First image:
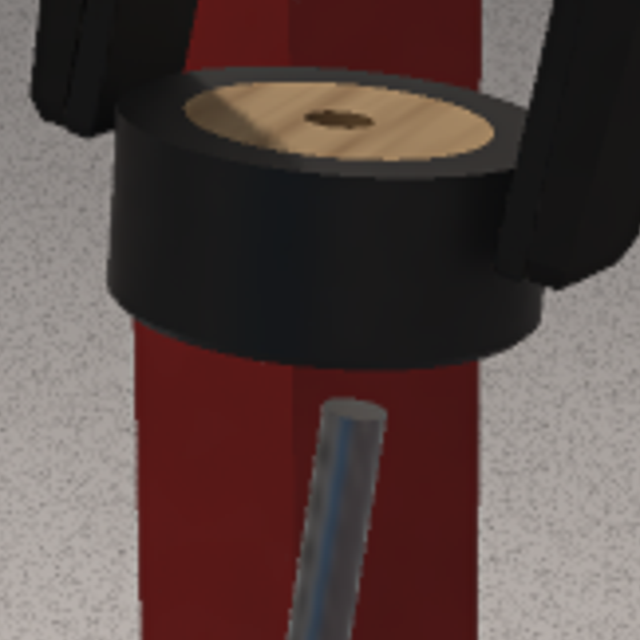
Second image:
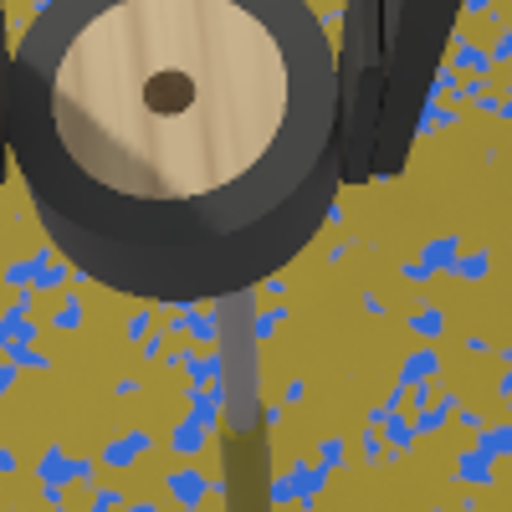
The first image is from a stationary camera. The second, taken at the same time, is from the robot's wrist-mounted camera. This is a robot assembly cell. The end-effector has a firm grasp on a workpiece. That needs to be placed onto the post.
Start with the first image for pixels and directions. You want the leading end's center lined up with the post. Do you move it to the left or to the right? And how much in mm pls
3.1 mm right

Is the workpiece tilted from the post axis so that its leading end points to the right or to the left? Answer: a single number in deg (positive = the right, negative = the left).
4.0

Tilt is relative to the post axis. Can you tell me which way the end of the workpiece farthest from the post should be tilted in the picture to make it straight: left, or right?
Right

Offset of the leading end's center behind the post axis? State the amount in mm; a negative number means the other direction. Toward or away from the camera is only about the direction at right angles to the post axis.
1.8
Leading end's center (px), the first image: (323, 308)
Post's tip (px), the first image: (355, 409)
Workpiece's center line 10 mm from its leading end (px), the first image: (335, 162)
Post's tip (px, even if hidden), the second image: (226, 193)
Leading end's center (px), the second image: (186, 159)
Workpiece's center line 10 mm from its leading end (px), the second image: (173, 108)
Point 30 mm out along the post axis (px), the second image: (215, 25)
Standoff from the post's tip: 6.1 mm
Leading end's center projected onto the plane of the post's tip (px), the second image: (189, 189)
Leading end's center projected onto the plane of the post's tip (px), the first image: (310, 394)

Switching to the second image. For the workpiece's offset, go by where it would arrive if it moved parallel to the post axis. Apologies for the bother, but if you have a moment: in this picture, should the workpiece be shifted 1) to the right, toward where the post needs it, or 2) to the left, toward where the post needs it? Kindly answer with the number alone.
1

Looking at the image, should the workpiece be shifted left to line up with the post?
No
